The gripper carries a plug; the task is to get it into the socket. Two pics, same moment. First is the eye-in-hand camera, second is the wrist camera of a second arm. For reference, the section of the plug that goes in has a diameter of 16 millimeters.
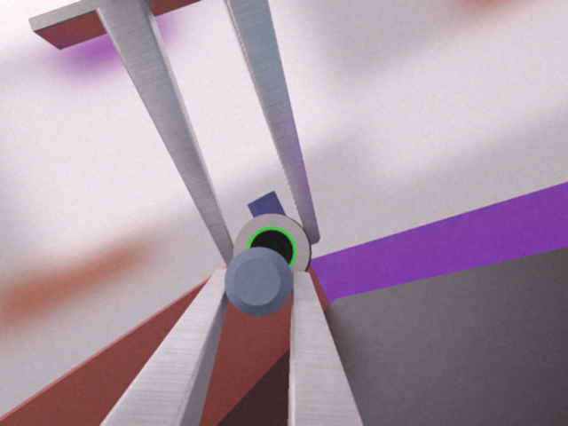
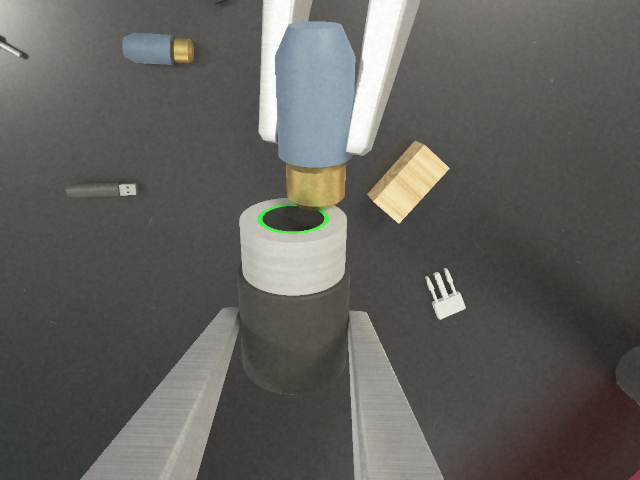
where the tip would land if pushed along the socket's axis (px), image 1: (265, 280)
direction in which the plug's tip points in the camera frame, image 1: [0.01, 0.13, 0.99]
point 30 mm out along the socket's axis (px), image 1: (267, 250)
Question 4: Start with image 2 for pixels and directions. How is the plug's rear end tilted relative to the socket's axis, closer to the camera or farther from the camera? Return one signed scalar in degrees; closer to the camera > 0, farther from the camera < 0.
+2
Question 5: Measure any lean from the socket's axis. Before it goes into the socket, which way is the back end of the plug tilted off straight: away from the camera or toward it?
The back end is tilted 2° toward the camera.
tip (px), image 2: (315, 201)
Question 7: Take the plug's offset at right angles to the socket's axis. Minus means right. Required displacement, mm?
6.1 mm
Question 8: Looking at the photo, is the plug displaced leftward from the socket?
No
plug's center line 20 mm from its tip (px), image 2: (315, 131)
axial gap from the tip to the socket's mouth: 0.8 mm
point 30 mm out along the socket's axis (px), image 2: (292, 103)
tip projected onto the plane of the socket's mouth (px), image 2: (315, 204)
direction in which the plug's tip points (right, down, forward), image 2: [0.00, 0.87, 0.49]
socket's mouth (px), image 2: (293, 218)
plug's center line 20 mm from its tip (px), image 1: (262, 281)
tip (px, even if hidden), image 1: (265, 280)
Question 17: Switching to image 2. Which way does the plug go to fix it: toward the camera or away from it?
Toward the camera, 9.1 mm.
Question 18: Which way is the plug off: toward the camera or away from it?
Away from the camera, 9.1 mm.
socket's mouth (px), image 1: (271, 251)
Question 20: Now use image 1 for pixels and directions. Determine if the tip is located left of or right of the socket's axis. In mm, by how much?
2.2 mm left
